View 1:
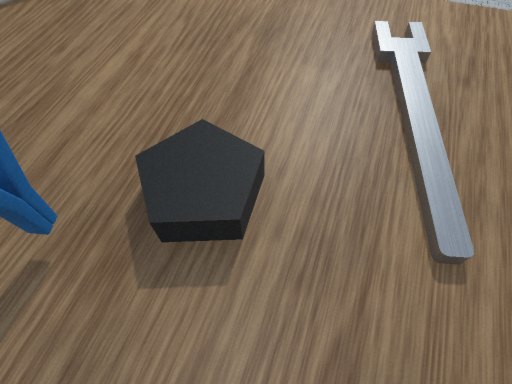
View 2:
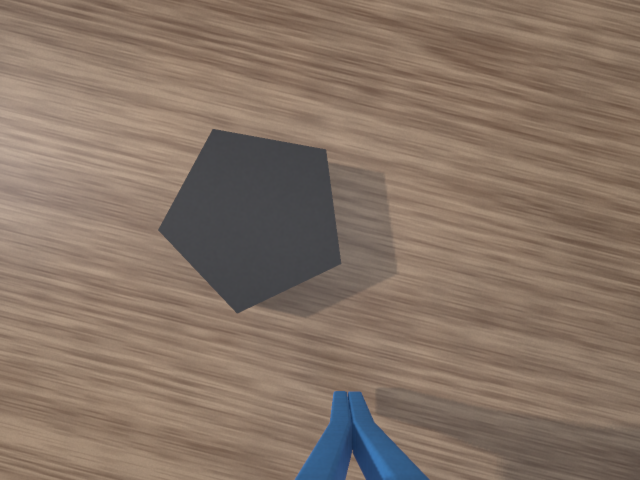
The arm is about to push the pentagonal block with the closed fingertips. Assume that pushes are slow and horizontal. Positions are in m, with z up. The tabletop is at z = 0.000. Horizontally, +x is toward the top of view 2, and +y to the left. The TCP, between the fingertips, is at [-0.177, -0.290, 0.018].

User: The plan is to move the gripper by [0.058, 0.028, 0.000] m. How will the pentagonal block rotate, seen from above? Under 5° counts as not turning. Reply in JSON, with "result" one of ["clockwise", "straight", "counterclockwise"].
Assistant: {"result": "straight"}

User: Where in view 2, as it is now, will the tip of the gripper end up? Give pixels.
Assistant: [278, 263]

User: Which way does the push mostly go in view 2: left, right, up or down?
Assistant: up

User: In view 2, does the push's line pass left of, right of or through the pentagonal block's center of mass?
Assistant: Through it

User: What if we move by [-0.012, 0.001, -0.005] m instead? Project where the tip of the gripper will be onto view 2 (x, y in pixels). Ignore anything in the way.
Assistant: [344, 429]
